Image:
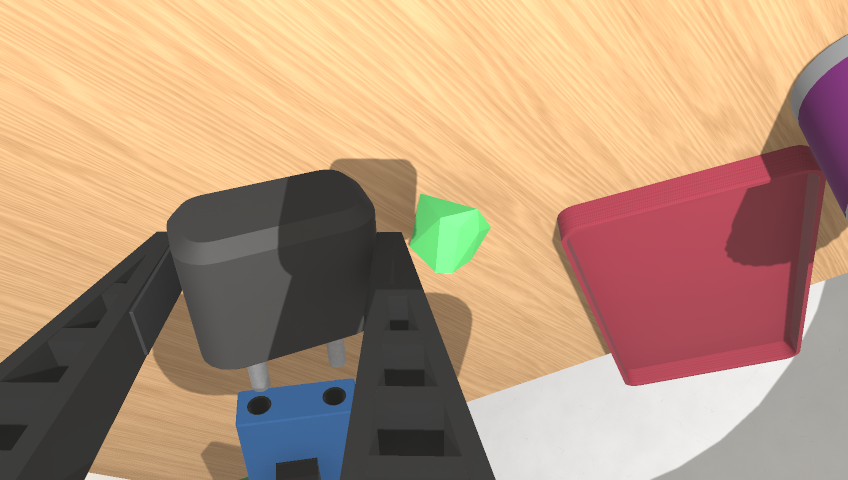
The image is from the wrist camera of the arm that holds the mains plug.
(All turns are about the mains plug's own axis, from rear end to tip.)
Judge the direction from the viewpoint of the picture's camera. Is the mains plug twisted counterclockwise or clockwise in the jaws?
counterclockwise
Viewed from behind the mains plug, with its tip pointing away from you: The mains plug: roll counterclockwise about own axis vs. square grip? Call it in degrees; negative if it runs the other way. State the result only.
+25
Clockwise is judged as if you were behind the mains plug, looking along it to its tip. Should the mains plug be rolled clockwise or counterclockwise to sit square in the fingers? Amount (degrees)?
25 degrees clockwise
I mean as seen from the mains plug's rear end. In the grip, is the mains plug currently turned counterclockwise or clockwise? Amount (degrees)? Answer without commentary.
25 degrees counterclockwise
